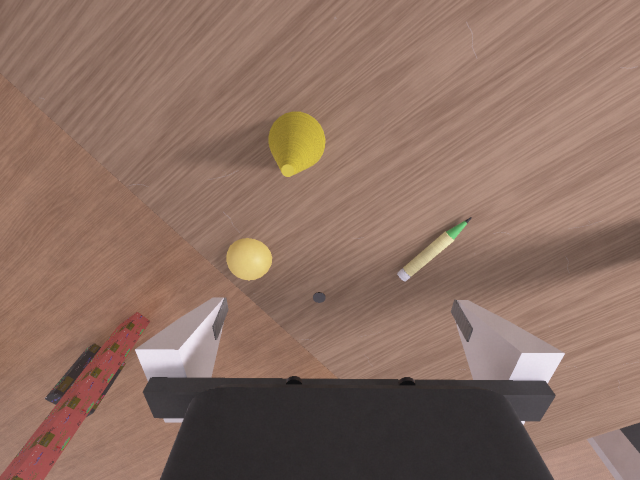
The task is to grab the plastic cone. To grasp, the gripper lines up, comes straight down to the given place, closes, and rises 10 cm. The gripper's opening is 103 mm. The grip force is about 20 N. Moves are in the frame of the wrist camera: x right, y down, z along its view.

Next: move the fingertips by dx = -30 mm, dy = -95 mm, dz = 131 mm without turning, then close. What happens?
It's held firmly, and lifts cleanly.

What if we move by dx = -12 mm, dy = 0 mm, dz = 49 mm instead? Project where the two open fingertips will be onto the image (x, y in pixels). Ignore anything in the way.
[231, 287] and [398, 288]

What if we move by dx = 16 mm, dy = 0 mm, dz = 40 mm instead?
[275, 289] and [449, 290]

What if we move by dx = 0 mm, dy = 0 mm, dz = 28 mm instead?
[243, 292] and [430, 294]

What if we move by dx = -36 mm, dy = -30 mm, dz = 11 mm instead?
[161, 237] and [370, 239]

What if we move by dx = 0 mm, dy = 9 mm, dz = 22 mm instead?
[239, 312] and [434, 314]

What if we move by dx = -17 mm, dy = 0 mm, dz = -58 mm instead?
[96, 348] and [482, 352]

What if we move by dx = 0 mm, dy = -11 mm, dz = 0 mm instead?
[227, 278] and [452, 281]

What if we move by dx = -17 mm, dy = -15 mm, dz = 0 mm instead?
[190, 270] and [415, 273]
